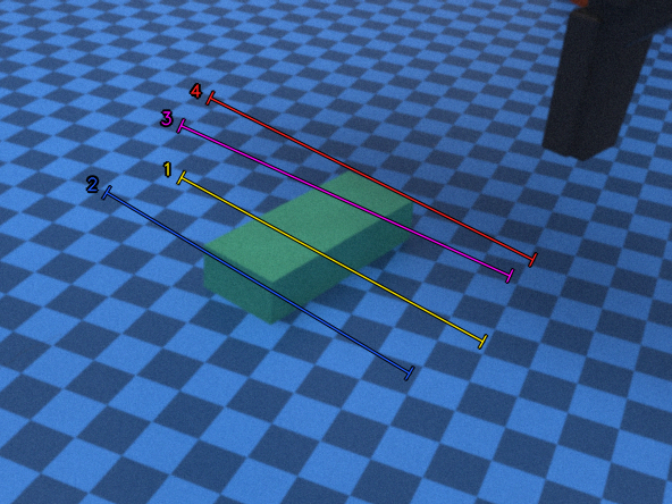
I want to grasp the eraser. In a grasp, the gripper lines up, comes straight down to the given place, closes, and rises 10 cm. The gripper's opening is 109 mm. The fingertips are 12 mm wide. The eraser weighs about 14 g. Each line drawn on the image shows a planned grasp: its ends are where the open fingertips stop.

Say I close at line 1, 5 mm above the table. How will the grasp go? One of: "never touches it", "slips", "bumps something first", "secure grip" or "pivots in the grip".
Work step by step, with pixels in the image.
Open fingertips: (181, 177) and (482, 341)
Way in: clear.
The fingers overlap it by 8 mm from their tips.
Width at the pads: 23 mm
Once gripped, the pads press on it head-on.
Weight: about 14 g
Center of mass: (313, 241), 1 mm horizontally from the middle of where it's gripped
The pads can hold that.
Answer: secure grip
